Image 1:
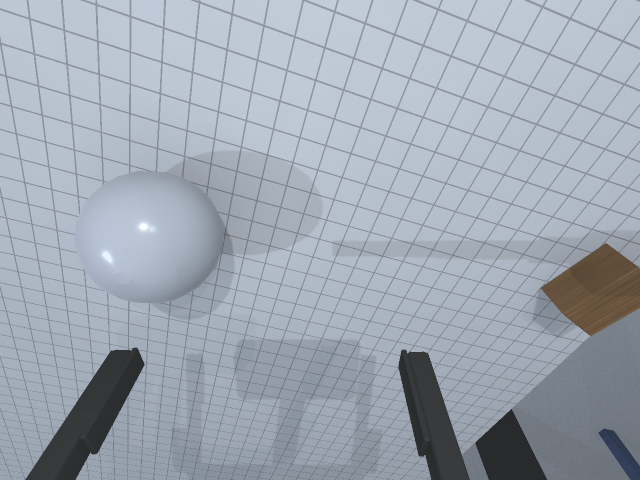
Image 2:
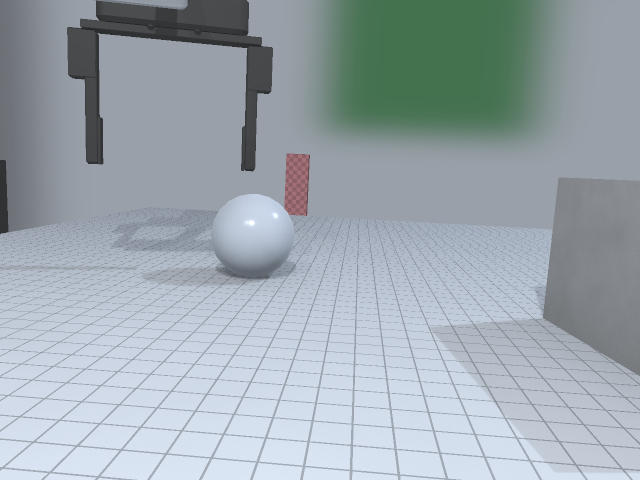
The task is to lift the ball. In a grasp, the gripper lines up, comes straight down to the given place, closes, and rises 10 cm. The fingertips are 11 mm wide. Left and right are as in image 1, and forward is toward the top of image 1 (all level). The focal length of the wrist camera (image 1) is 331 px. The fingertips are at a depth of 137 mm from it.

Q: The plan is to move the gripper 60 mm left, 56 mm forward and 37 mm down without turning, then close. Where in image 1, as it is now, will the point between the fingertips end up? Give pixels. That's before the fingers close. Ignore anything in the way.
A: (130, 195)

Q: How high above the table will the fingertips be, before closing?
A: 45 mm

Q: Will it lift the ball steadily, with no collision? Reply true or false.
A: false
